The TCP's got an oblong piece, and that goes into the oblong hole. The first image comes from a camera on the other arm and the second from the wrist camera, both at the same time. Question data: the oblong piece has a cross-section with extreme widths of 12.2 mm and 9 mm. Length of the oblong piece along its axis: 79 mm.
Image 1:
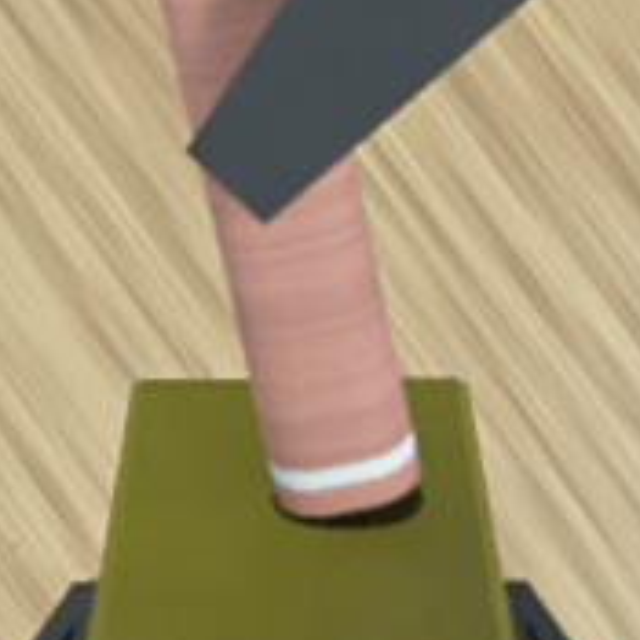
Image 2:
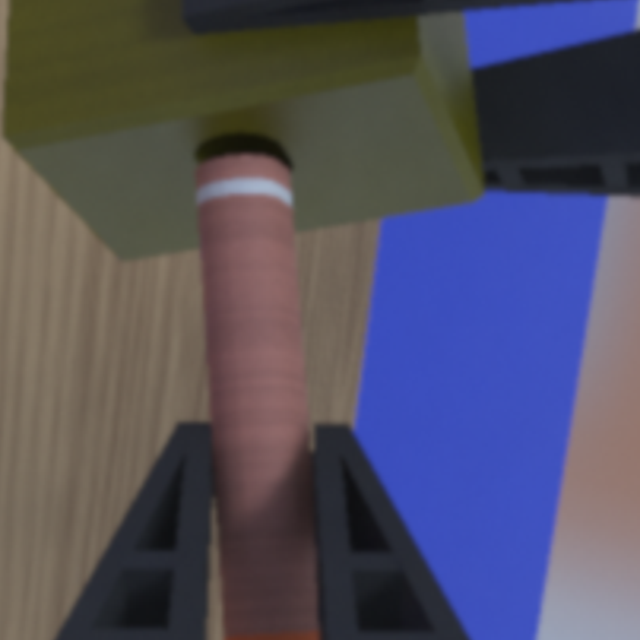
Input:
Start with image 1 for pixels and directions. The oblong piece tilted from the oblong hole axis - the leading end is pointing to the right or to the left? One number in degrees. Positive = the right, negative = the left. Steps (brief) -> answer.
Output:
Leading end at (348, 482)
30 mm back along its center line: (274, 152)
If it were straight, that would be at (351, 147)
The difference has a component of 77.0 px to the left
At about 12.76 px/mm, that's 77.0 / 12.76 = 6.0 mm
Its rear end leans asin(6.0 / 30) = 12° that way, so its leading end points to the right
So: 12
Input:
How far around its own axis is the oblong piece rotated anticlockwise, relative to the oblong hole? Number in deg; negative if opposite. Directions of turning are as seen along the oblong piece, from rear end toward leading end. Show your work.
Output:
Across its leading end, its midline runs from (279, 496) to (418, 468)
Matched to the oblong hole, that would run from (279, 495) to (418, 469)
So it's rolled about 2° anticlockwise
So: 2
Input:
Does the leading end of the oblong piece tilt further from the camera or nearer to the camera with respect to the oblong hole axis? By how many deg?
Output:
nearer, 1°
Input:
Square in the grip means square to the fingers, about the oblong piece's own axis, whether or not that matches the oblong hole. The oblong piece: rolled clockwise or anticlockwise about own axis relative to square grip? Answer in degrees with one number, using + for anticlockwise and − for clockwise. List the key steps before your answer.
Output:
Across its leading end, its midline runs from (279, 496) to (418, 468)
Square in the fingers, that would run from (282, 484) to (416, 480)
So it's rolled about 19° anticlockwise
So: 19
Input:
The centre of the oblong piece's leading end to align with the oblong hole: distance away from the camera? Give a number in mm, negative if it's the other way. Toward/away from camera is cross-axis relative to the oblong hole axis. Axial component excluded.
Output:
-0.2
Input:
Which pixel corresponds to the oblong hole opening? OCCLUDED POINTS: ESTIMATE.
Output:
(347, 497)
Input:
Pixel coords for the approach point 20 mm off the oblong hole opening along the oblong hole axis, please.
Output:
(349, 281)
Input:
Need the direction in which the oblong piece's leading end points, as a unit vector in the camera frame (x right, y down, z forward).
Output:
[0.21, 0.91, 0.36]
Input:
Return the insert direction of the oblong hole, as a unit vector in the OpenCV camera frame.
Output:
[0.01, 0.92, 0.39]
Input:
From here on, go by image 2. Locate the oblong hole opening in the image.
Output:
(244, 161)
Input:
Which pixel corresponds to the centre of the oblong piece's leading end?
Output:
(242, 172)
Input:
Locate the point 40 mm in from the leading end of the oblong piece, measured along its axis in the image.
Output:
(269, 557)
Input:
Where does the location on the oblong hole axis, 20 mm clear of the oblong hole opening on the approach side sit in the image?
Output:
(249, 335)
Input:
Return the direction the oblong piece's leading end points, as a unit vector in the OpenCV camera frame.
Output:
[-0.06, -0.95, 0.30]
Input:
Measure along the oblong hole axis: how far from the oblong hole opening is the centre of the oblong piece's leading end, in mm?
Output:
1.4 mm
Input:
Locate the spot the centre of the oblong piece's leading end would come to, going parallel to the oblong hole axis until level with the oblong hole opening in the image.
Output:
(242, 161)
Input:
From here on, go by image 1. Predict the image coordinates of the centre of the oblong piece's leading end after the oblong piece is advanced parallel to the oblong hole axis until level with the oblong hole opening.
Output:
(348, 496)
